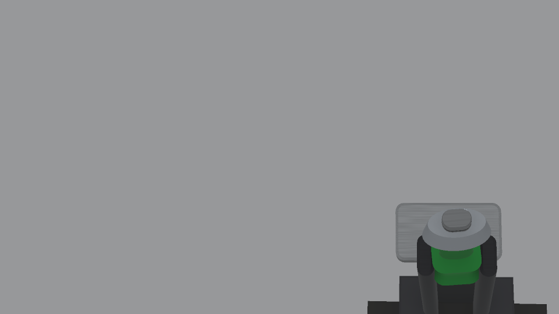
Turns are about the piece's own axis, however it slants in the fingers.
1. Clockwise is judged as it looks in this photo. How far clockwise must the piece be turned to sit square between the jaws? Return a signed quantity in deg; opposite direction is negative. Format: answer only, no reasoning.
5
